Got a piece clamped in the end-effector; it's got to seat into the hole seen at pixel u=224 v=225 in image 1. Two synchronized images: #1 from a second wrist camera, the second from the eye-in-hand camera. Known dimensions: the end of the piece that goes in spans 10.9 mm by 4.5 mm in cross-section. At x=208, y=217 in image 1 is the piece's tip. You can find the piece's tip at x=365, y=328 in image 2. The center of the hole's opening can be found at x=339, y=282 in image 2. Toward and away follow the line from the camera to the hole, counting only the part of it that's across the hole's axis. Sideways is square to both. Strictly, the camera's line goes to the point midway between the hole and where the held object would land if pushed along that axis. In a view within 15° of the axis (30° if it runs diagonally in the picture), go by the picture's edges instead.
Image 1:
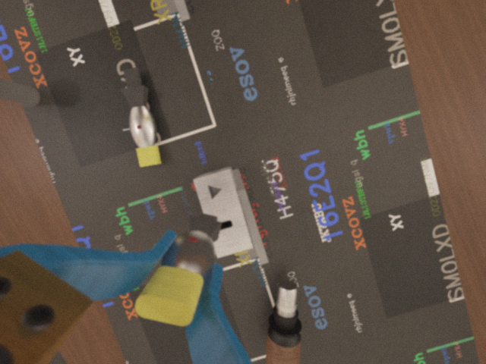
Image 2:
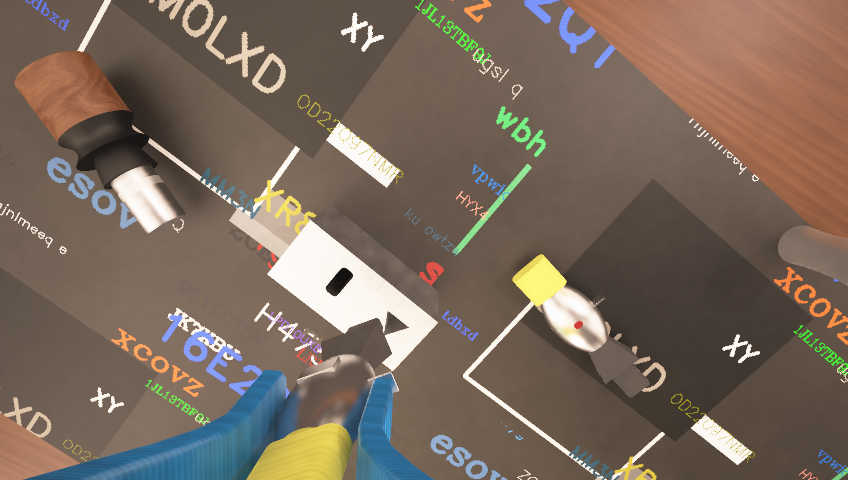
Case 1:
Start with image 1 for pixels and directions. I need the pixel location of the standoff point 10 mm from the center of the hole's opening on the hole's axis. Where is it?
x=223, y=230

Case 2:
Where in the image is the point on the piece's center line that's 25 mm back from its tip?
x=199, y=235

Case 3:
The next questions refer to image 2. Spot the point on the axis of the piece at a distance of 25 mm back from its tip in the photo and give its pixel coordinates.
x=348, y=364

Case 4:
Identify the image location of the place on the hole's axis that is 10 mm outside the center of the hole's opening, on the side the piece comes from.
x=332, y=291

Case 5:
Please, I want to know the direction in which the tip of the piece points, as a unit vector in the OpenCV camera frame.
[0.04, -0.16, 0.99]

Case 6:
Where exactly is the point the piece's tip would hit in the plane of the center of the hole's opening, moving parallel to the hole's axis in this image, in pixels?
x=377, y=298

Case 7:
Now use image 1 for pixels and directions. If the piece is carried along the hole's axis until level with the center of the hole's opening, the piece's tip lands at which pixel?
x=212, y=207

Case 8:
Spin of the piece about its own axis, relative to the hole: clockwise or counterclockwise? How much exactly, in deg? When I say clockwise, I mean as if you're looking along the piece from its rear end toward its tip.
28° clockwise

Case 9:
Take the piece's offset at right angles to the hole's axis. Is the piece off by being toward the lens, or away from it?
Toward the lens, 10.1 mm.

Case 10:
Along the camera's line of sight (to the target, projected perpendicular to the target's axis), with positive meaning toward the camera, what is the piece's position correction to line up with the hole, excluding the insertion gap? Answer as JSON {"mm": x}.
{"mm": -10.1}

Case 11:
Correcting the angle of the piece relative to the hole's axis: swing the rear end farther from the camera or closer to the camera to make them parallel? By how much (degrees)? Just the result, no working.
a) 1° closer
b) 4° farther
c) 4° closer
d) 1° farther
c

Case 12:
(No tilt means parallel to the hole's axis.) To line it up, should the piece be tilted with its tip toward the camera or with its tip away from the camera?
Tilt it 4° with its tip away from the camera.

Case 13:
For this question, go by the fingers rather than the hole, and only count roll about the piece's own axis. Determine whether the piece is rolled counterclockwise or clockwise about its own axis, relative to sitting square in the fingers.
counterclockwise

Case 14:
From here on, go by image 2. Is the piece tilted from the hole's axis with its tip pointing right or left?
right
